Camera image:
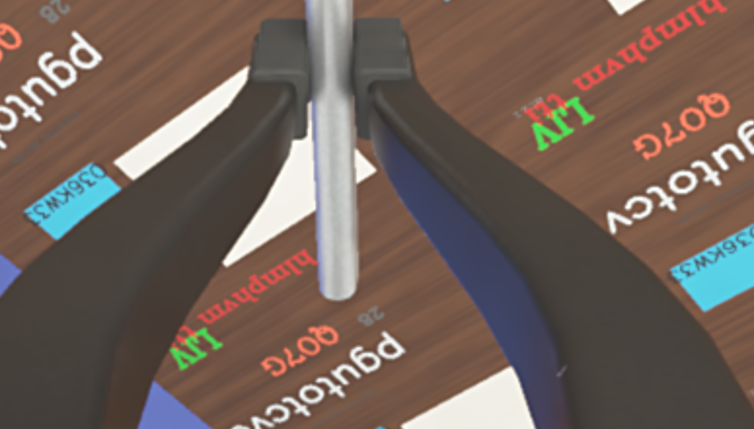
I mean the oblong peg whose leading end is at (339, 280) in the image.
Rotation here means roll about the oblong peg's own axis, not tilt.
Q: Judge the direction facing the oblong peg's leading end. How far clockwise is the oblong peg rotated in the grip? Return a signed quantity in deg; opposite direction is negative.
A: -10
